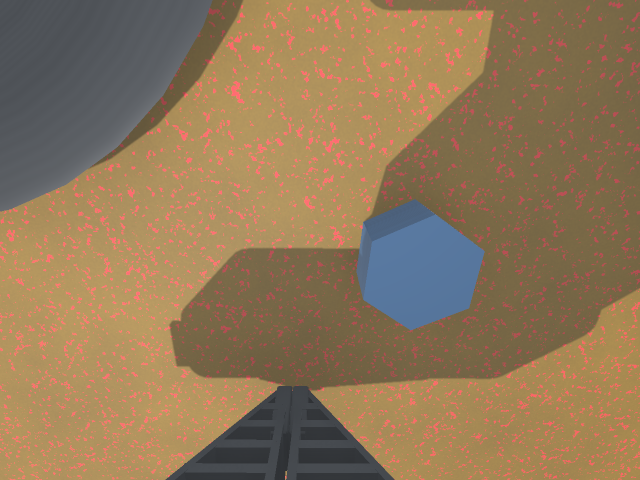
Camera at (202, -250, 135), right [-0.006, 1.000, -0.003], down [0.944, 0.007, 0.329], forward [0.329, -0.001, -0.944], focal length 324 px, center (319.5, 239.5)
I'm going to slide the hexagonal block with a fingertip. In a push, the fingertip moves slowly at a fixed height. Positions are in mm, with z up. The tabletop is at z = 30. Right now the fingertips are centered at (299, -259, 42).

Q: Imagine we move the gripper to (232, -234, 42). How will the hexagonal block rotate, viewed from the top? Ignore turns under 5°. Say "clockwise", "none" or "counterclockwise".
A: clockwise

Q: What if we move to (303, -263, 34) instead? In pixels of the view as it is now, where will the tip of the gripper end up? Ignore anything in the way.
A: (285, 396)
